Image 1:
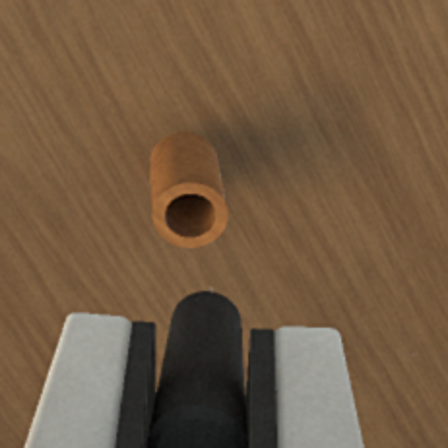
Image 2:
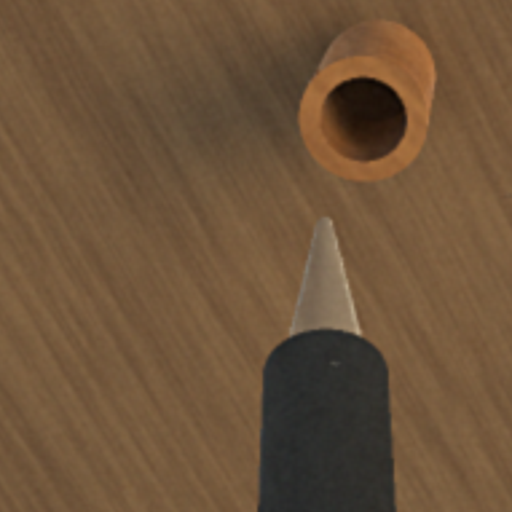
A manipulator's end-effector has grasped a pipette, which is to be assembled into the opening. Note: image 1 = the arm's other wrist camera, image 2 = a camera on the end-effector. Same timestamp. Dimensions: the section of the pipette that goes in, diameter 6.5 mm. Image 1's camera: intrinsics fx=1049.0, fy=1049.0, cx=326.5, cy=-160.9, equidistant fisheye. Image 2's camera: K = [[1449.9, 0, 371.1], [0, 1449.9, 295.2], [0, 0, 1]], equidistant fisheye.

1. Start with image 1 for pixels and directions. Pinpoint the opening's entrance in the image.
(190, 215)
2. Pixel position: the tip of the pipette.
(209, 290)
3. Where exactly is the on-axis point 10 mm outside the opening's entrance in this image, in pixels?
(193, 243)
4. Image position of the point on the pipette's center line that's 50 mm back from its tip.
(200, 400)
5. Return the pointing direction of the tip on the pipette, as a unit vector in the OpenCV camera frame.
[-0.09, 0.18, 0.98]
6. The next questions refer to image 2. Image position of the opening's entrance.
(363, 119)
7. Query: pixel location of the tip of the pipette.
(324, 223)
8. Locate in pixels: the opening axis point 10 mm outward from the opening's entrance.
(355, 144)
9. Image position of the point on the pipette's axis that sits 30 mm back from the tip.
(326, 479)
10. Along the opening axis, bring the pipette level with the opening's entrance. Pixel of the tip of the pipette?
(352, 140)
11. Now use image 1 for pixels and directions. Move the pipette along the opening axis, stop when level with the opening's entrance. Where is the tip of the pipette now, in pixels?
(196, 204)
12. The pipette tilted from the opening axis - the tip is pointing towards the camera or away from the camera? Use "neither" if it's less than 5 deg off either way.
Away
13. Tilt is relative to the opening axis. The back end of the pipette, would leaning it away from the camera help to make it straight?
Yes
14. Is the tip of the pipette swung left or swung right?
It's swung right.
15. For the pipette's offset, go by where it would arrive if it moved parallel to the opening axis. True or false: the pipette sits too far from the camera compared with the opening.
False
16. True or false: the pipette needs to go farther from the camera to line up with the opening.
True
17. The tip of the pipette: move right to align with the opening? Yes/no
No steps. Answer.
No
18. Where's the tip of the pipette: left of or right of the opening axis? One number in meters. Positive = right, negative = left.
0.0014
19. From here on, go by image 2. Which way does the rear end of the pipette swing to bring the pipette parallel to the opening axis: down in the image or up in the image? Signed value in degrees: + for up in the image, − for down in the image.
19
